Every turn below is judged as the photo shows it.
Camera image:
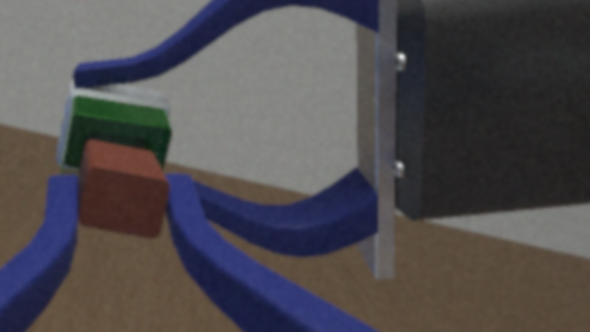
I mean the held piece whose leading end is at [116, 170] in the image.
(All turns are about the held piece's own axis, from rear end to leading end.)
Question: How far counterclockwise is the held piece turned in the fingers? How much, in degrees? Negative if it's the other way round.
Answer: -11.7

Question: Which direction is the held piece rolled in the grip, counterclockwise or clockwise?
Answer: Clockwise
